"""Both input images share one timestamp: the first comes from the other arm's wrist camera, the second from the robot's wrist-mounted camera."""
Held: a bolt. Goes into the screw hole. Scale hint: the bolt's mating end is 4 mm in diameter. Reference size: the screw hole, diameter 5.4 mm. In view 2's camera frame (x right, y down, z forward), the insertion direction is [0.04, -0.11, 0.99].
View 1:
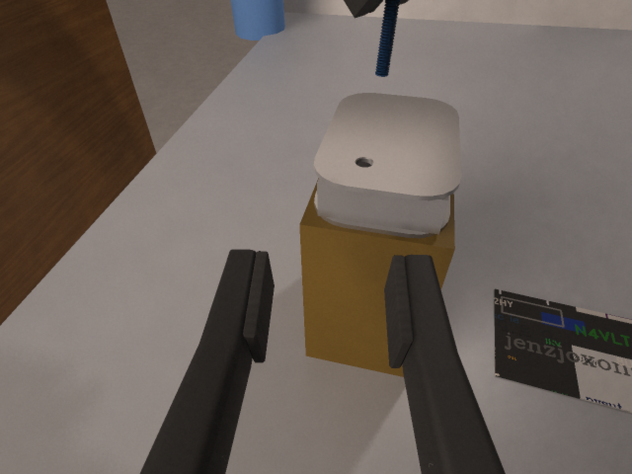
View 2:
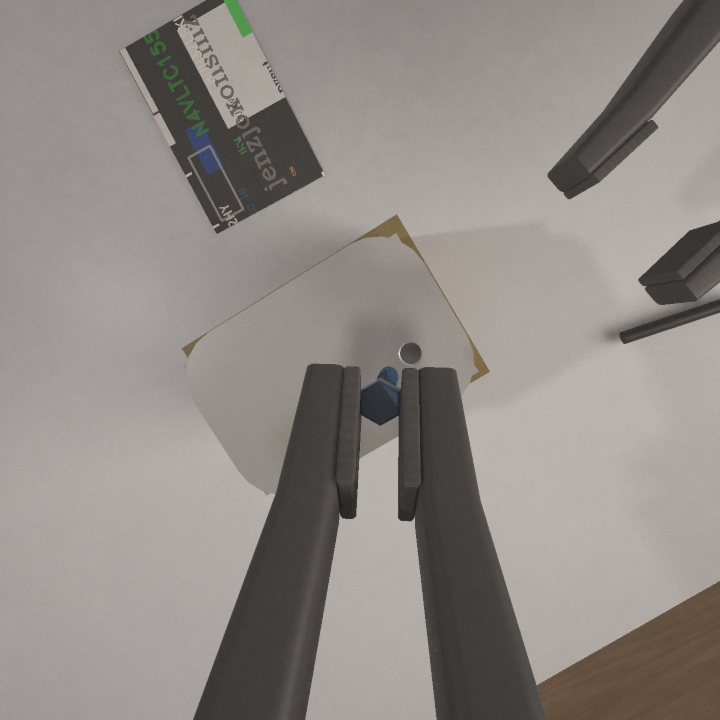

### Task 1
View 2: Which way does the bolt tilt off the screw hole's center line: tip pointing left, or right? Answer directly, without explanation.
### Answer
right
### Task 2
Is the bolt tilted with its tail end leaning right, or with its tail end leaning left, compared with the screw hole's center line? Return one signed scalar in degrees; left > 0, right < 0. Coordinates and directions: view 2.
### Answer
+3.7
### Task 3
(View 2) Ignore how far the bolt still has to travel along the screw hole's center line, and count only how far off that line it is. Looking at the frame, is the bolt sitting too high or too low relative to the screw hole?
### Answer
Too low
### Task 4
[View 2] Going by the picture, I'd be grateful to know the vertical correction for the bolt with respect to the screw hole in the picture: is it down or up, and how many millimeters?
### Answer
Up, 1.0 mm
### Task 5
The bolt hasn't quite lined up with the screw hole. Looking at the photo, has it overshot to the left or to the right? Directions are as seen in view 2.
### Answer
It has overshot to the left.
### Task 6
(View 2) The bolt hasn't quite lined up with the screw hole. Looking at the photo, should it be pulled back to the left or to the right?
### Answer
It should be pulled back to the right.
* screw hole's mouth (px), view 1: (364, 162)
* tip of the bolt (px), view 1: (381, 74)
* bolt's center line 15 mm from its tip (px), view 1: (390, 16)
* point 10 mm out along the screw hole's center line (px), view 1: (366, 134)
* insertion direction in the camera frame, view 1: [0.00, 0.72, 0.69]
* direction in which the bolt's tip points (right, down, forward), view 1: [-0.04, 0.75, 0.66]
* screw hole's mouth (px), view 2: (410, 353)
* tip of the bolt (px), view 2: (388, 375)
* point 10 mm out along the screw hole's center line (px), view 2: (413, 359)
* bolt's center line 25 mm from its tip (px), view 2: (379, 403)
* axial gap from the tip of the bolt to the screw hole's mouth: 26.7 mm
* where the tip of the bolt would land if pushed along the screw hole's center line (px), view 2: (387, 357)
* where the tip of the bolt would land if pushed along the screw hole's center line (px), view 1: (373, 154)
